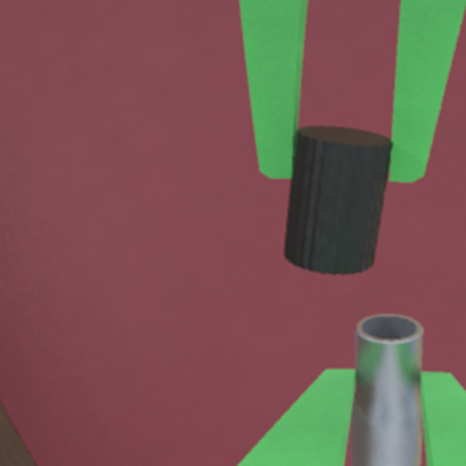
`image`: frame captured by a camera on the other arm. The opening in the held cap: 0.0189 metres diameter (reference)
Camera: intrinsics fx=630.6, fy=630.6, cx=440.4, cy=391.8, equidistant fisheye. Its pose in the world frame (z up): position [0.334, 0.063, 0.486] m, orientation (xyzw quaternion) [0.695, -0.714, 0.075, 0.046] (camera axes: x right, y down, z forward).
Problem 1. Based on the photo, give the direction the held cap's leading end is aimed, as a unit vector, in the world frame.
[-0.80, 0.11, -0.58]
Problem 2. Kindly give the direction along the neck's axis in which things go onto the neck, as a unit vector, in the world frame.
[-0.84, 0.00, -0.55]
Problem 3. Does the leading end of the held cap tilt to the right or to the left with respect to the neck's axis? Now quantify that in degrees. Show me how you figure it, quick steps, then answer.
Leading end at (329, 256)
30 mm back along its center line: (344, 140)
If it were straight, that would be at (330, 139)
The difference has a component of 14.4 px to the right
At about 4.22 px/mm, that's 14.4 / 4.22 = 3.4 mm
Its back end leans asin(3.4 / 30) = 7° that way, so its leading end points to the left
=> Left, 7°
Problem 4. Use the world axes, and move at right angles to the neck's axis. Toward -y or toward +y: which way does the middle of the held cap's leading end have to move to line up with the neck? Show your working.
Move to the right ≈ 15.9 mm, along [-0.03, -1.00, 0.04]
Move away from the viewer ≈ -1.4 mm, along [0.55, -0.05, -0.83]
y: 15.9 × -1.0 + -1.4 × -0.05 = -15.8 mm
=> -y
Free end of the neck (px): (389, 327)
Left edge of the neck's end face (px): (355, 327)
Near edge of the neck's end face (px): (390, 342)
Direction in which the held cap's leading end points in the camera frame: [-0.18, 0.83, 0.52]
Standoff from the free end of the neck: 18.9 mm
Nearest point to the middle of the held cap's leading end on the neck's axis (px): (392, 259)
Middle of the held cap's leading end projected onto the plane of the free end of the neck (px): (329, 324)
